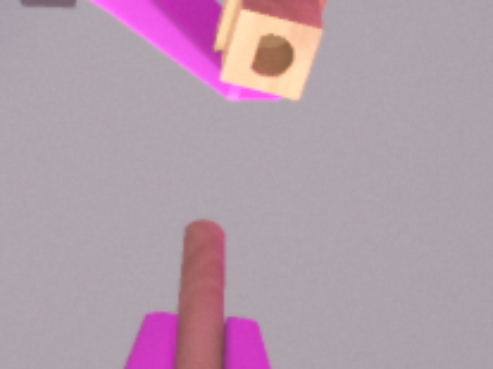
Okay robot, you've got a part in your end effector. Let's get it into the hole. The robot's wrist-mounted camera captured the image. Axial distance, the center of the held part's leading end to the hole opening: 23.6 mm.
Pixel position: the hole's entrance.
(270, 55)
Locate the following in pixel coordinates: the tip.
(203, 238)
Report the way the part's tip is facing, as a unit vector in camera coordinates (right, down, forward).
[0.09, -0.39, 0.91]
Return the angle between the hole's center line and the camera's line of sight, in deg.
26 deg
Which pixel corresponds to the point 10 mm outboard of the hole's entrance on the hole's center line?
(271, 81)
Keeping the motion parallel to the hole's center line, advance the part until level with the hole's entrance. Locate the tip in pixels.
(209, 164)
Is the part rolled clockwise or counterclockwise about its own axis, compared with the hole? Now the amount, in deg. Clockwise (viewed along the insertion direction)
counterclockwise, 40 deg
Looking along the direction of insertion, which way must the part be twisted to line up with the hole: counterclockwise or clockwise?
clockwise
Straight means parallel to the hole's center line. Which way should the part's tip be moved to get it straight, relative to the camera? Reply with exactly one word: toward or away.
toward
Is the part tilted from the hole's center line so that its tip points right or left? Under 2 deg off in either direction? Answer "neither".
neither
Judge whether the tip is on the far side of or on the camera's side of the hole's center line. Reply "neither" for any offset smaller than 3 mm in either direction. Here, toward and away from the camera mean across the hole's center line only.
far side
